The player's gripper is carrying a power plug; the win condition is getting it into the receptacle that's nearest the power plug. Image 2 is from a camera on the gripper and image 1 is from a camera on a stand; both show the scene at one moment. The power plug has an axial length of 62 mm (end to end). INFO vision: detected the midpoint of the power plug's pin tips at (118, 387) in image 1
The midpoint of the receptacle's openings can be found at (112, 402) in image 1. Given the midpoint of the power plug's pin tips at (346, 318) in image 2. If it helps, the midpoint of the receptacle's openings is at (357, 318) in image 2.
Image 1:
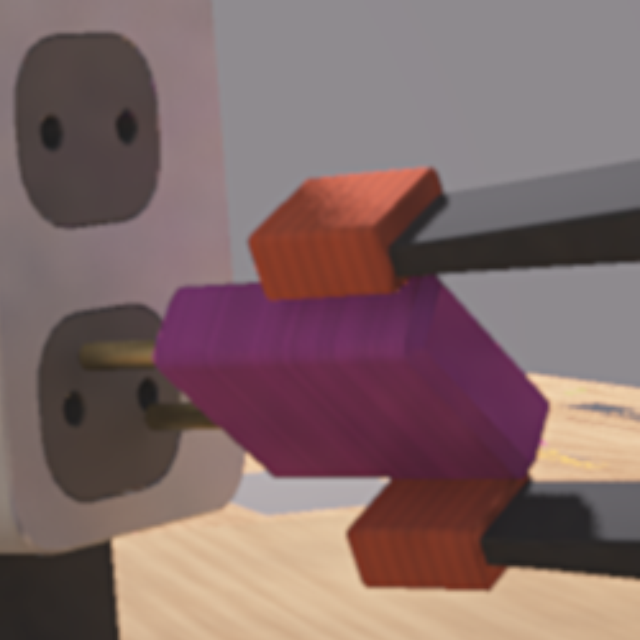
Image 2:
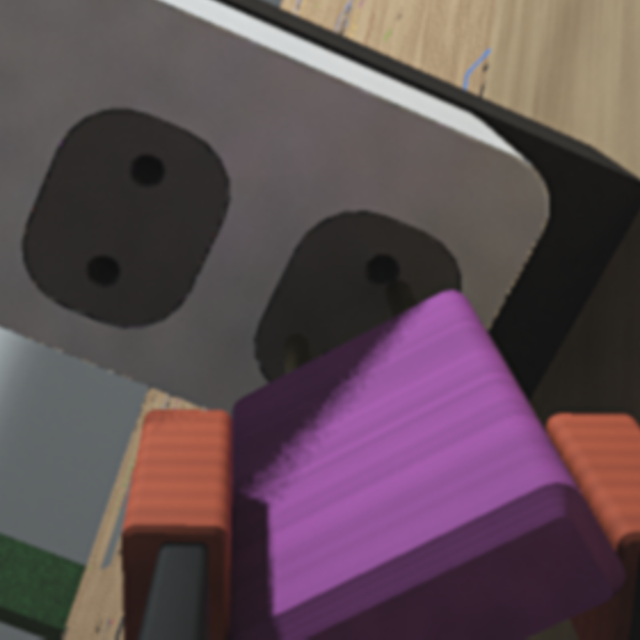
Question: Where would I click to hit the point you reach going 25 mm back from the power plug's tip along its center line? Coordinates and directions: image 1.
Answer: (258, 383)
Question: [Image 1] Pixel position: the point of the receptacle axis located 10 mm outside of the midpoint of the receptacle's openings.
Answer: (166, 400)
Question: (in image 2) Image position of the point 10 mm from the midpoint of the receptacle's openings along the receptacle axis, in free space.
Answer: (366, 349)
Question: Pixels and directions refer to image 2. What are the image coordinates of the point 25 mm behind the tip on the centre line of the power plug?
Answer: (368, 405)
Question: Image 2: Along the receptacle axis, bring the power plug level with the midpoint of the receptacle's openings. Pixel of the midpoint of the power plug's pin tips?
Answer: (345, 313)
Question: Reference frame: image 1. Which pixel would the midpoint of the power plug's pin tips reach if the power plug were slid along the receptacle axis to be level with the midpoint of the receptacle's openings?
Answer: (110, 387)
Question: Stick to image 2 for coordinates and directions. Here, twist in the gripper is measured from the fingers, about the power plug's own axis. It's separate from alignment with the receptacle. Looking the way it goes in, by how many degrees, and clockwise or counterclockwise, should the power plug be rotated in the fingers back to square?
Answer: It should be rotated 31° clockwise back to square.
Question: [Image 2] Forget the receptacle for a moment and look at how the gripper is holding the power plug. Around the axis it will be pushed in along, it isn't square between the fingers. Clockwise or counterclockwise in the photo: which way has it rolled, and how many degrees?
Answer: counterclockwise, 31 degrees
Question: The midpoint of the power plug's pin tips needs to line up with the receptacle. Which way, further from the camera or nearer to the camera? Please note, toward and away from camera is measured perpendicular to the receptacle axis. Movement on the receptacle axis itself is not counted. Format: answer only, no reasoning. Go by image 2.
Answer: further
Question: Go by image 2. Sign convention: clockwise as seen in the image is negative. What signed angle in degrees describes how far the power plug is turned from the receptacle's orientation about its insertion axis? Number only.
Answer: -36
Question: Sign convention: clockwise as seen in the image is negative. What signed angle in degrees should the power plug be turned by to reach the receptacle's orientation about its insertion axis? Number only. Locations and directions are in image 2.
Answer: 36
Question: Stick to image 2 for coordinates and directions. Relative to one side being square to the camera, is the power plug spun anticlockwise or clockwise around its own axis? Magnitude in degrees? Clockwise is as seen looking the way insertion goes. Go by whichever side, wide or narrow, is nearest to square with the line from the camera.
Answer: anticlockwise, 16°
